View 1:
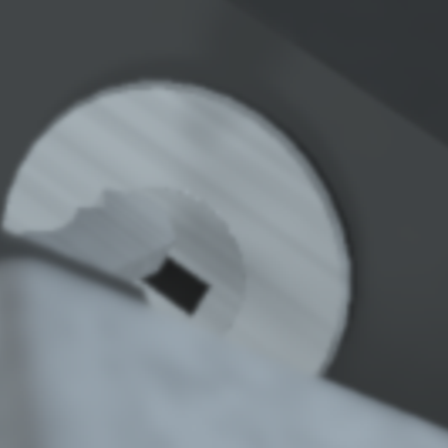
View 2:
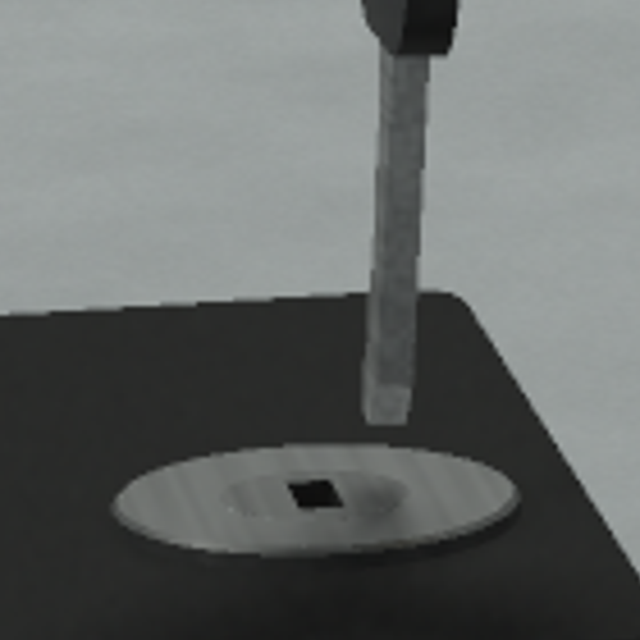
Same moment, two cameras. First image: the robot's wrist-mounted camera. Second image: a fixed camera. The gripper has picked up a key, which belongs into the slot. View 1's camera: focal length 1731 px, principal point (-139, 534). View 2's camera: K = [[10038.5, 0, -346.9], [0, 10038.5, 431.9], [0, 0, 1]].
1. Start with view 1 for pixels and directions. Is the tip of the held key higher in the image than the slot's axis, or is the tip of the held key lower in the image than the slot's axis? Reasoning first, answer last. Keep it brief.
Tip at (147, 218), slot at (162, 273)
Gap along the axis ≈ 4.2 mm
Pushed straight in, it lands at (174, 202)
Its miss has a component of 72.5 px up in the image
Scale that way ≈ 13.68 px/mm
Offset = 72.5 / 13.68 = 5.3 mm
Final answer: higher
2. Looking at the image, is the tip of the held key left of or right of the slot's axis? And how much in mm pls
right, 0.4 mm
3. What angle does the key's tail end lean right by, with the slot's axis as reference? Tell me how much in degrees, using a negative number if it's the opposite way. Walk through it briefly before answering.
Tip at (147, 218)
10 mm back along its center line: (79, 248)
If it were straight, that would be at (77, 261)
The difference has a component of 0.8 px right
At about 14.5 px/mm, that's 0.8 / 14.5 = 0.1 mm
Its tail end leans asin(0.1 / 10) = 1° that way, so its tip points left
Final answer: 1
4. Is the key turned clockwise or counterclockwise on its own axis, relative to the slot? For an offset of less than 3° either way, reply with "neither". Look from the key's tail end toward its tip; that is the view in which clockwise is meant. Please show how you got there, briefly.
Across its tip, its midline runs from (136, 210) to (158, 227)
Matched to the slot, that would run from (136, 210) to (158, 227)
So it's rolled about 0°
Final answer: neither
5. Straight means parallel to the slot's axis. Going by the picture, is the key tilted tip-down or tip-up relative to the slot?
tip-down
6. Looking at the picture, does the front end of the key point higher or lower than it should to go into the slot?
lower
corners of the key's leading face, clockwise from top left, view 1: (144, 195), (167, 212), (149, 241), (127, 225)
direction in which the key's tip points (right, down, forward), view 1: [0.55, -0.33, 0.77]
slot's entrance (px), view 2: (315, 495)
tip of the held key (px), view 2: (384, 421)
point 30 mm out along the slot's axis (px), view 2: (301, 49)
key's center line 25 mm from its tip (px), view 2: (404, 47)
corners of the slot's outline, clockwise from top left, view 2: (285, 483), (330, 480), (344, 507), (299, 510)
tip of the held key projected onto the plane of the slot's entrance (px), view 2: (386, 483)
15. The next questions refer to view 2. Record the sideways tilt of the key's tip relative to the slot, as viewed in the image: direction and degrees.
Left, 5°
